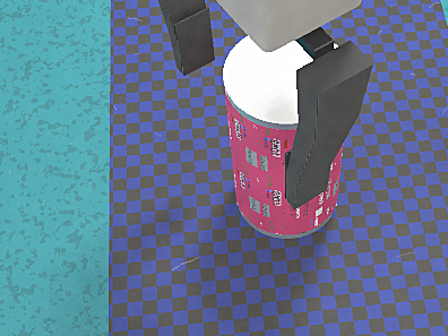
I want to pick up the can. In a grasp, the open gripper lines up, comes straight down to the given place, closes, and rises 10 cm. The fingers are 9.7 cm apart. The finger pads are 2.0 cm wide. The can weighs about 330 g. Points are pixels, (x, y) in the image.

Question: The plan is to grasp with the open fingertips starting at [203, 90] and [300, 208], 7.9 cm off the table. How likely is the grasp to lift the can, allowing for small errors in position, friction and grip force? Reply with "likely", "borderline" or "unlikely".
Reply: borderline
